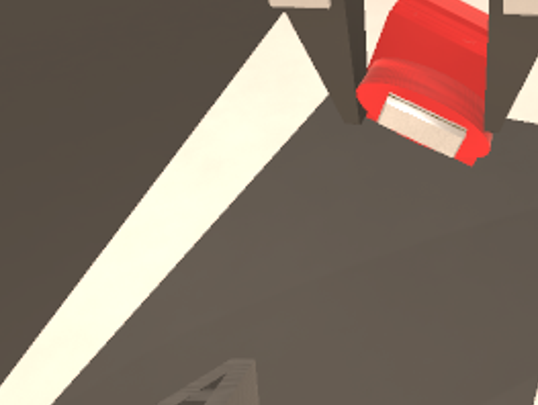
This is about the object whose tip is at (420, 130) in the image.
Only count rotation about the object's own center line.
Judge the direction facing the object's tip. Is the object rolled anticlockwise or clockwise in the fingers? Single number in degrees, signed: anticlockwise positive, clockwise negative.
-24
